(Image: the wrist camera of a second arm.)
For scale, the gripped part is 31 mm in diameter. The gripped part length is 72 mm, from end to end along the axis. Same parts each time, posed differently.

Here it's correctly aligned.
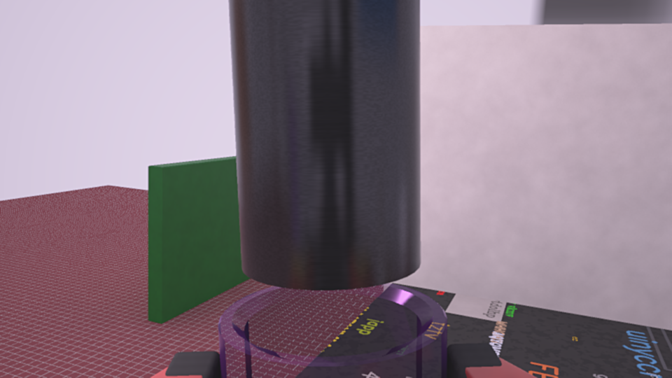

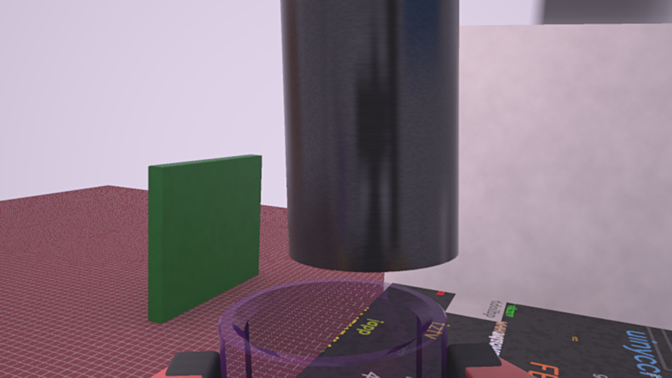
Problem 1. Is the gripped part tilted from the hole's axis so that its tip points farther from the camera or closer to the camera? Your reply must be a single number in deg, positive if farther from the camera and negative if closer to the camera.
-2
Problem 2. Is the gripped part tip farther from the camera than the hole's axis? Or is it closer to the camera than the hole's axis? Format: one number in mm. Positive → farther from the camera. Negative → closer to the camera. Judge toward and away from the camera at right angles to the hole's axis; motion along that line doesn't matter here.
5.3
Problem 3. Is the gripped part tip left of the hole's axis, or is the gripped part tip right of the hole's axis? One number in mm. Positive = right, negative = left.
7.5
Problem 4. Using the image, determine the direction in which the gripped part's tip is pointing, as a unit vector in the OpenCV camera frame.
[0.02, 0.99, 0.11]
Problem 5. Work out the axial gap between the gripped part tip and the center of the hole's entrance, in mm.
9.8

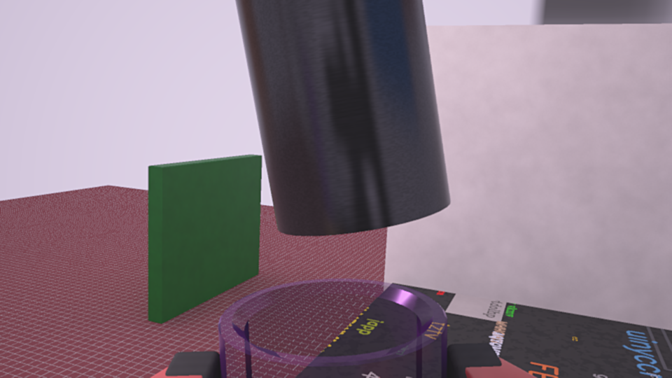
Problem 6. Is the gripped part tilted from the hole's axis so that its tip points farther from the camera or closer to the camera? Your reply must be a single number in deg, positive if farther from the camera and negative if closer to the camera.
0
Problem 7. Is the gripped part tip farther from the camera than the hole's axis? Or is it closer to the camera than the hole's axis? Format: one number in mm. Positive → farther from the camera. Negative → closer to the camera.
3.2
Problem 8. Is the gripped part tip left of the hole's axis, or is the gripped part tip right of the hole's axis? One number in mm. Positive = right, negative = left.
5.8
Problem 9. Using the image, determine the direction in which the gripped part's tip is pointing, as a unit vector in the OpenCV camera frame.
[0.17, 0.98, 0.13]
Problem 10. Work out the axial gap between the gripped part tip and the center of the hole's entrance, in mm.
17.3

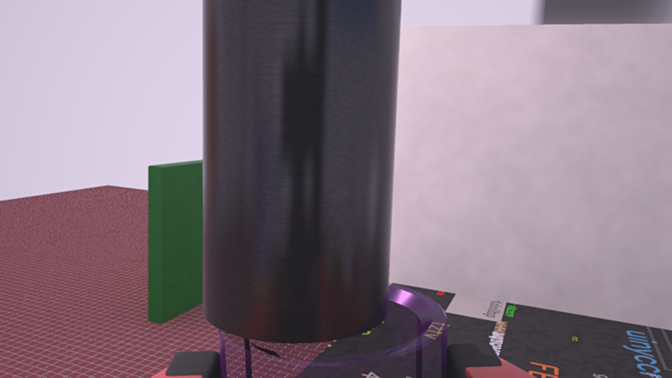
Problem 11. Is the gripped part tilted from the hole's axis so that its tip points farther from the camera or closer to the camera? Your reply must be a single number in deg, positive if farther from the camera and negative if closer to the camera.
0
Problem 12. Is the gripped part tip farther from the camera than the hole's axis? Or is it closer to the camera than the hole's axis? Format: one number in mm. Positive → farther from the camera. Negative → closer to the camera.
-3.3
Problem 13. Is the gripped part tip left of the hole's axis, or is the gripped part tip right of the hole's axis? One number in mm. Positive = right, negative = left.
-6.3
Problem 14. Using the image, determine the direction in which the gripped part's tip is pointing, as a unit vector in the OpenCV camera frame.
[-0.03, 0.99, 0.13]
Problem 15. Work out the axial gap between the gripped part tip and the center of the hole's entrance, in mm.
2.7

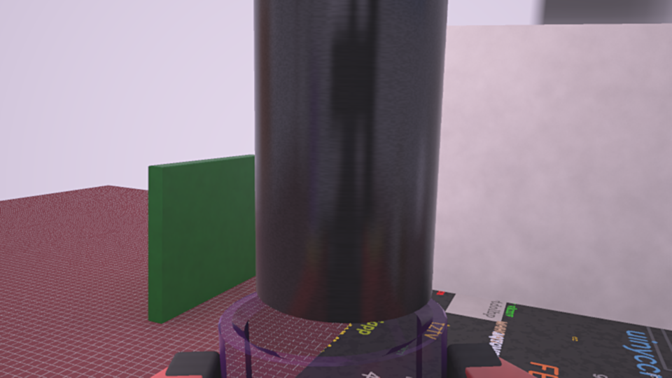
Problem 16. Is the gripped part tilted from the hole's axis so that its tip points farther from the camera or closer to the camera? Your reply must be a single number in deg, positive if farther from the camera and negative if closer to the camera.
3
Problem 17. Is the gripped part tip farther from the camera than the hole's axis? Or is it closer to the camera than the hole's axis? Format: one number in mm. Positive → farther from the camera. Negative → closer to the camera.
0.8
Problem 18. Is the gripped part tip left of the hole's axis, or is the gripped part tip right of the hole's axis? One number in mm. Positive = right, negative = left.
2.1
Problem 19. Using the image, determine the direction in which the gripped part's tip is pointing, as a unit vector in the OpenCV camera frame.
[-0.02, 0.98, 0.19]
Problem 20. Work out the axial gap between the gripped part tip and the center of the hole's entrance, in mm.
4.5

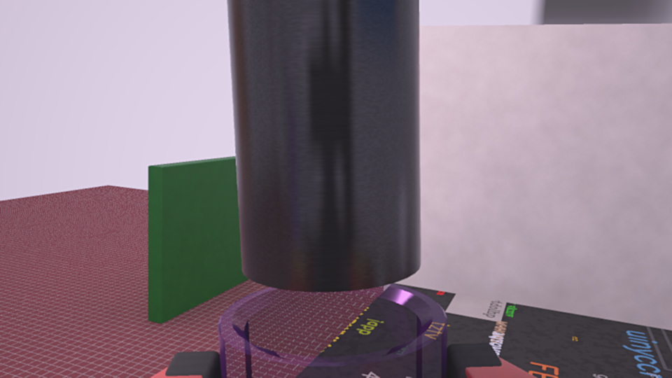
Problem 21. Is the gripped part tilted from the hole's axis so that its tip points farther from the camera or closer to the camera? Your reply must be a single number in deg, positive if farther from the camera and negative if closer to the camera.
0
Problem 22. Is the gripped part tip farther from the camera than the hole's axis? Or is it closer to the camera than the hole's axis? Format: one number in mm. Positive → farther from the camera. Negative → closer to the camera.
0.0
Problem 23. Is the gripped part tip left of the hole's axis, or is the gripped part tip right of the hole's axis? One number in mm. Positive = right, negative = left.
0.0
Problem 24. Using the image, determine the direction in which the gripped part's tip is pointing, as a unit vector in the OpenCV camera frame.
[0.03, 0.99, 0.15]
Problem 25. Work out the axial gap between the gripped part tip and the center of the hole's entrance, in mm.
9.1

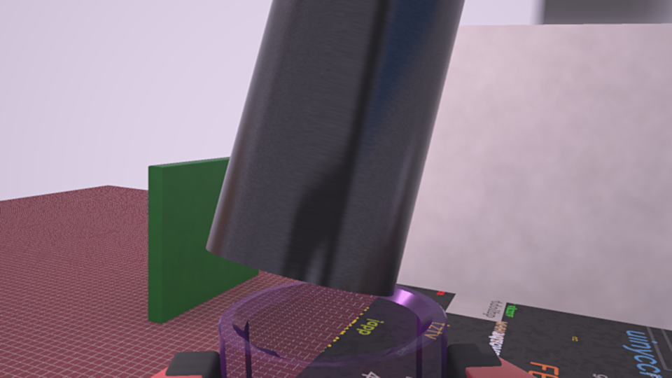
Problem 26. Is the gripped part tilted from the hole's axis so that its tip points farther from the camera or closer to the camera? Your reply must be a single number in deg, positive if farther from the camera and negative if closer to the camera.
-12
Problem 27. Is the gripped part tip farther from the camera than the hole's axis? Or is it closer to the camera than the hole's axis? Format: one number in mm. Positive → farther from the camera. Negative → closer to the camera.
-6.7
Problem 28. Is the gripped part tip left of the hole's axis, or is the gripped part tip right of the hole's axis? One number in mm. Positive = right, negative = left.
-5.2
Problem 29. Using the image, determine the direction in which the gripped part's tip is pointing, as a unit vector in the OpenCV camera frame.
[-0.25, 0.97, -0.07]
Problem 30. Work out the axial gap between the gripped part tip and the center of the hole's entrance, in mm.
9.9

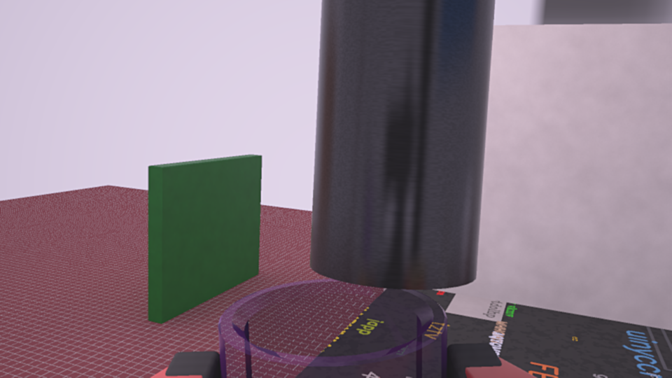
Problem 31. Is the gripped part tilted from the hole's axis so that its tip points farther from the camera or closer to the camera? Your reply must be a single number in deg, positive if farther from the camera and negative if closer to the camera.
-4
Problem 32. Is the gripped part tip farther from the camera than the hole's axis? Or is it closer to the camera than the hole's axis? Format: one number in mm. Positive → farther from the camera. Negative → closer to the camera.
7.3
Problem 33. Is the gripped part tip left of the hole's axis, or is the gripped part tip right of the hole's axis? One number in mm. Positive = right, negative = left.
11.0
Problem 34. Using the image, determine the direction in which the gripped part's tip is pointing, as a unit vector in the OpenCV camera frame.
[-0.05, 1.00, 0.08]
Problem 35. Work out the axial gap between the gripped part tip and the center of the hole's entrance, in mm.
5.8
